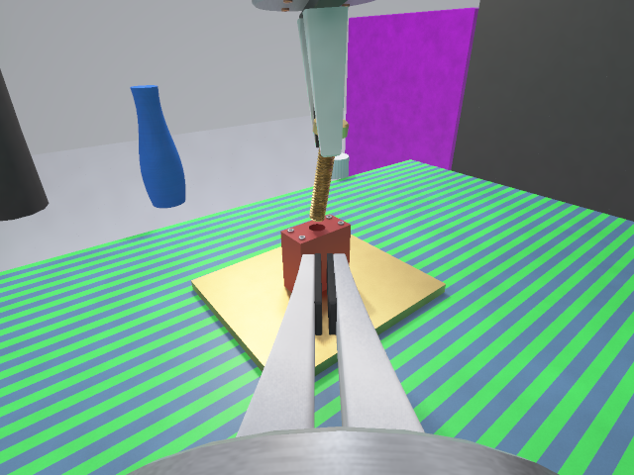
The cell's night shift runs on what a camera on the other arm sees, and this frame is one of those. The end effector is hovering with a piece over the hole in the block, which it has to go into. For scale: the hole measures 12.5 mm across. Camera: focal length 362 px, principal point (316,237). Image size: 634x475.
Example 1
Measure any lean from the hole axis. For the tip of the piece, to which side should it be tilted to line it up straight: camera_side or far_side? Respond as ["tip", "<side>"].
["tip", "camera_side"]
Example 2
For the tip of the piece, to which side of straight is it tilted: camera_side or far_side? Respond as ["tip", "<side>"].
["tip", "far_side"]
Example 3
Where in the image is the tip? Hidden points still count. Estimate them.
(316,218)
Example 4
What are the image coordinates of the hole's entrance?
(317,227)
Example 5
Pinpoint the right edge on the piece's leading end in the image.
(324,218)
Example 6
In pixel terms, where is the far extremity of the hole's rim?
(317,223)
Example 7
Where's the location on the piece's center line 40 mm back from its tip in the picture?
(324,168)
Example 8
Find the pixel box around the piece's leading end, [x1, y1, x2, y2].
[309, 214, 324, 222]
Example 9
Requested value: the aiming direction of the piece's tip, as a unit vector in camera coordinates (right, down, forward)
[-0.13, 0.83, 0.54]
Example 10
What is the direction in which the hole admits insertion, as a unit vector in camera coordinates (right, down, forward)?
[0.01, 0.88, 0.47]
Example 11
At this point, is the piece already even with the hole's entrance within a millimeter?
no
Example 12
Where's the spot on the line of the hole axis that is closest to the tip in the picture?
(316,218)
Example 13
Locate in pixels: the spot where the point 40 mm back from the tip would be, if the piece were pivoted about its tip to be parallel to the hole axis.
(316,165)
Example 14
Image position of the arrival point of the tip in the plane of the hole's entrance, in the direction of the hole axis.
(316,227)
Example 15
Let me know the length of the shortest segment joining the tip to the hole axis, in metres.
0.000 m
